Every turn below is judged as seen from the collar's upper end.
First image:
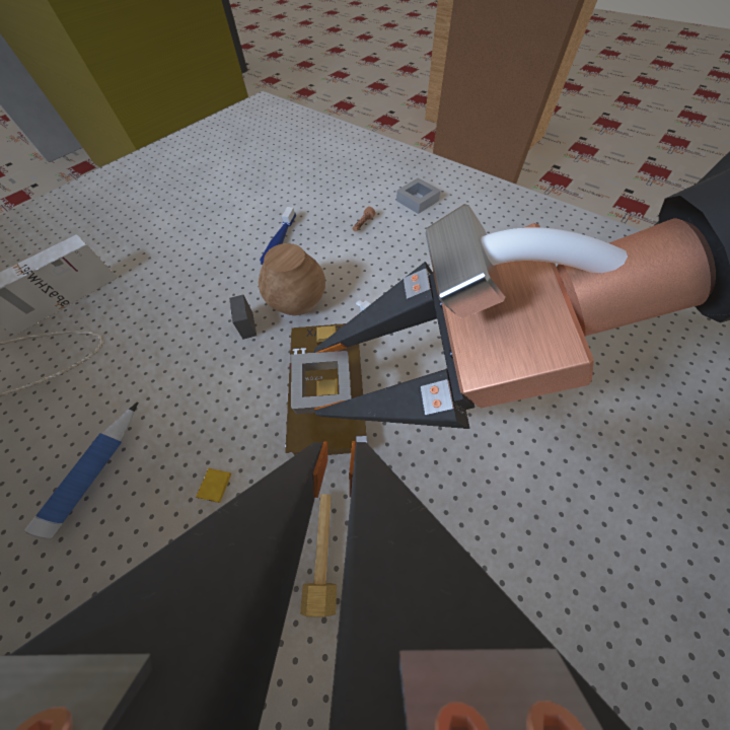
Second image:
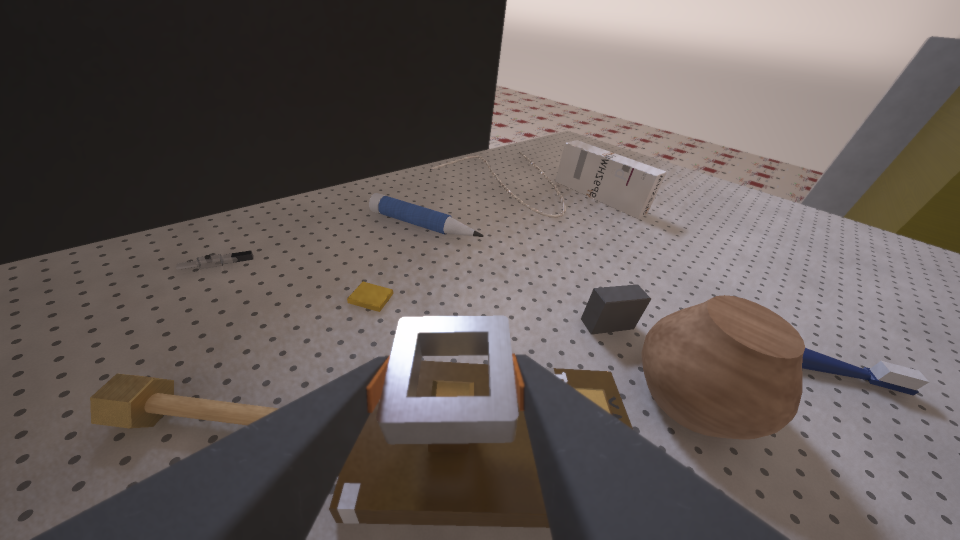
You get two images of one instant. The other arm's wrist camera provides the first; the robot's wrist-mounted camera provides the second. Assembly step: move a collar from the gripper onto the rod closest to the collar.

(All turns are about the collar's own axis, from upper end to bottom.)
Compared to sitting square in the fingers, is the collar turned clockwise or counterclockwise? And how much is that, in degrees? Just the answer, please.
0 degrees
